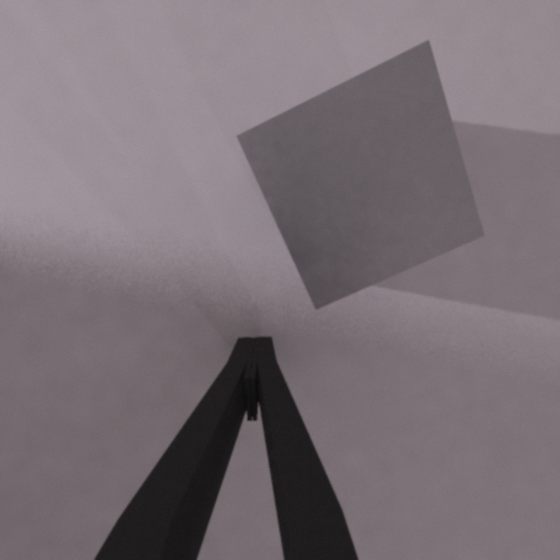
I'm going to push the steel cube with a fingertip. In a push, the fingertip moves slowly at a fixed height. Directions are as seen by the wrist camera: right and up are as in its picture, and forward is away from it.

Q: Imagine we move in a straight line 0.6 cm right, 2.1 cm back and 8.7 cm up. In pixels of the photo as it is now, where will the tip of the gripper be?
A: (265, 160)

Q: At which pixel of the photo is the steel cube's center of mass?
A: (343, 192)

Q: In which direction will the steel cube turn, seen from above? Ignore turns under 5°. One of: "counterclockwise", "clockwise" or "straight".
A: clockwise
